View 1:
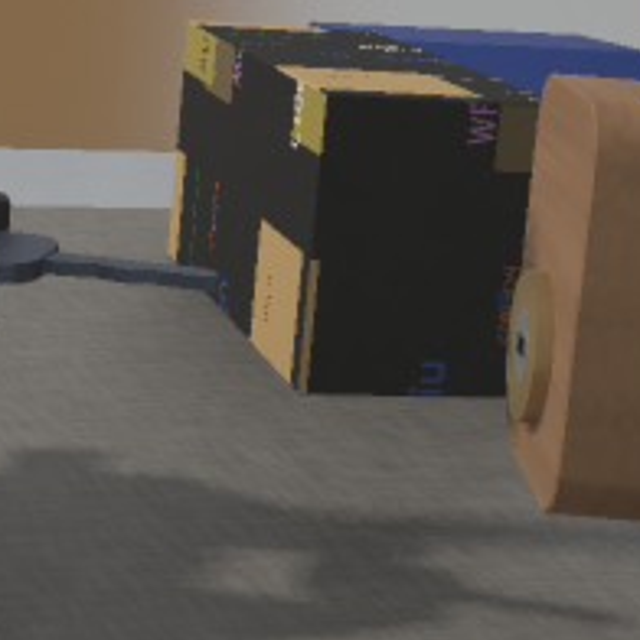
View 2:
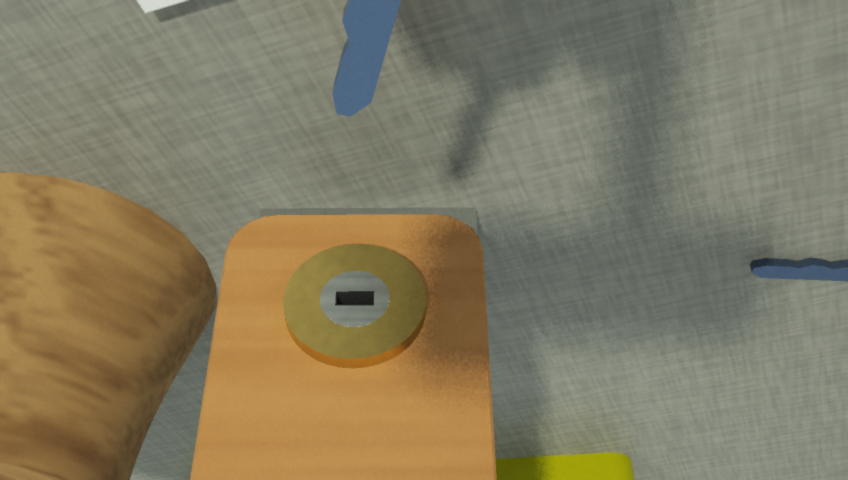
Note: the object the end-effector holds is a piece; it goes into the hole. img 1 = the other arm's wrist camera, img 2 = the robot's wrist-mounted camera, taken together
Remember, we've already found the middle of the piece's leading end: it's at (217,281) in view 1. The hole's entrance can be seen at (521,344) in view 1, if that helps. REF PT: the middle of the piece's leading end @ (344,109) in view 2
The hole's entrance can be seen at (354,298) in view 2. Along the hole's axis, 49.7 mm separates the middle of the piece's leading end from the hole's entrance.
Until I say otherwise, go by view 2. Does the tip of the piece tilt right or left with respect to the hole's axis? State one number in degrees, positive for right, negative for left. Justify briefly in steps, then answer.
Tip at (344,109)
10 mm back along its center line: (359,49)
If it were straight, that would be at (339,48)
The difference has a component of 20.6 px right
At about 8.15 px/mm, that's 20.6 / 8.15 = 2.5 mm
Its back end leans asin(2.5 / 10) = 14° that way, so its tip points left
Answer: -14
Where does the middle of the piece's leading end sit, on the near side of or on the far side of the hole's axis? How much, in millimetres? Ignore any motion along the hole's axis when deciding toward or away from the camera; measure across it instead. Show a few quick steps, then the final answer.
View 2: tip at (344,109), hole at (354,298)
View 1: tip at (217,281), hole at (521,344)
Let g be the gap along the axis, d the offset away from view 2's camera, and s the offset to the right in view 2
s ≈ 0.9 mm
In view 2 it looks 24.7 mm out along the axis: 0.59 g + 0.8 d = 24.7
In view 1 it looks 48.8 mm out along the axis: 0.98 g + 0.03 d + 0.18 s = 48.8
Solving: g = 49.8 mm, d = -5.9 mm
Answer: 5.9 mm to the near side
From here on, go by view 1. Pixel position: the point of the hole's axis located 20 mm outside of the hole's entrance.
(397,334)
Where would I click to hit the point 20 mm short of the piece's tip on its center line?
(99,268)
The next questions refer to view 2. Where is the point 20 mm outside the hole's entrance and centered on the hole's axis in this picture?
(348,223)
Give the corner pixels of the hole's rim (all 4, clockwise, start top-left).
(335,291), (374,291), (373,305), (335,305)
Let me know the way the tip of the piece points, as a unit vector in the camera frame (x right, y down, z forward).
[-0.25, 0.64, 0.73]
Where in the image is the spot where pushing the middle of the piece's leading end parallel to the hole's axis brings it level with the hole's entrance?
(362,326)
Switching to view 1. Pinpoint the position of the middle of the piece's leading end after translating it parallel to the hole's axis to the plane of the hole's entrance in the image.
(523,307)
